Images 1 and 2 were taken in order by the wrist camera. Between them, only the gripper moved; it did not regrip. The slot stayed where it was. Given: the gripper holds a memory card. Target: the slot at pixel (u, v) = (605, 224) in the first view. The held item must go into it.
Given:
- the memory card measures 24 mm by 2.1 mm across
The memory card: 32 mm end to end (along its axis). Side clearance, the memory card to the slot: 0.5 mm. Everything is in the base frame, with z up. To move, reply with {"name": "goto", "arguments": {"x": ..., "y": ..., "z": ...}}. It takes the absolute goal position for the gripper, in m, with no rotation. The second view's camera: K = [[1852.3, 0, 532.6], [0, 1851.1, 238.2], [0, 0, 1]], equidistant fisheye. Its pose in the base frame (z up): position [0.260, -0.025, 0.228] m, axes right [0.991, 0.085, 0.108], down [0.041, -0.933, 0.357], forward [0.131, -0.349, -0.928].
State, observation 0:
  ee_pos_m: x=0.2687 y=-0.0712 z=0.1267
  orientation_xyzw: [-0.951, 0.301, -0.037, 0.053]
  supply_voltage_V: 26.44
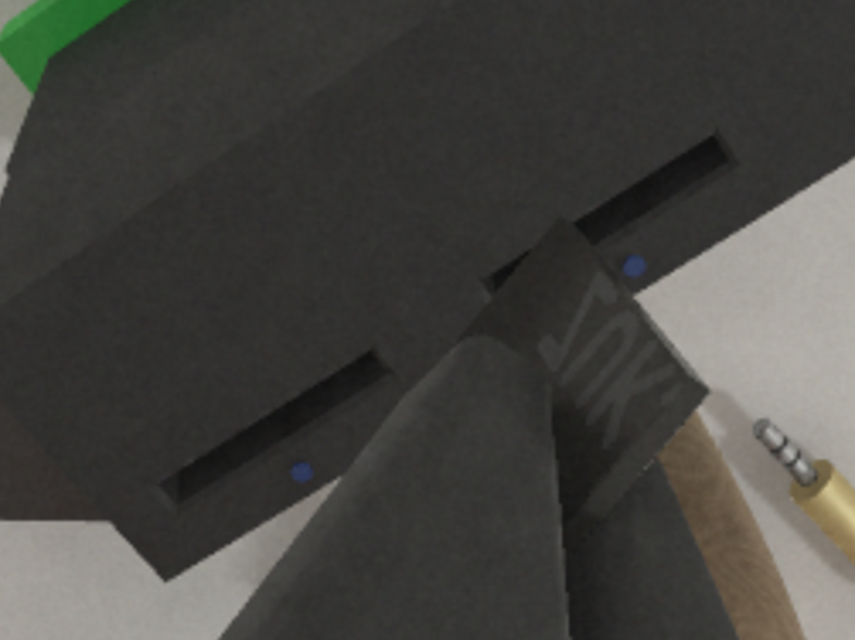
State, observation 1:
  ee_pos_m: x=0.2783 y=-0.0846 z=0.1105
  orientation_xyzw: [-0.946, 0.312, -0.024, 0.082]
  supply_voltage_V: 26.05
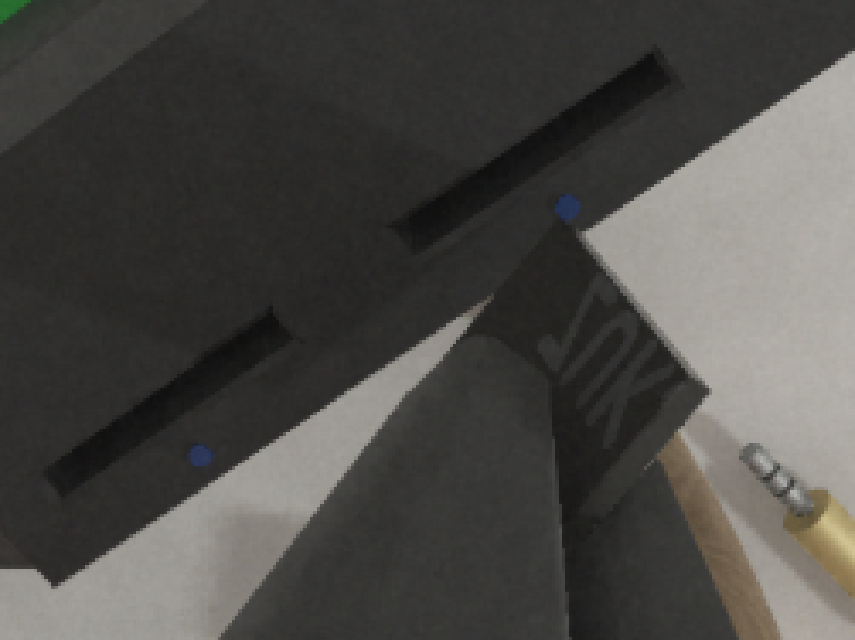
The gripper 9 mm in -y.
{"name": "goto", "arguments": {"x": 0.2783, "y": -0.0936, "z": 0.1105}}

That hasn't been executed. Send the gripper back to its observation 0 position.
{"name": "goto", "arguments": {"x": 0.2687, "y": -0.0712, "z": 0.1267}}

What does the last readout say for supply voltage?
26.05 V
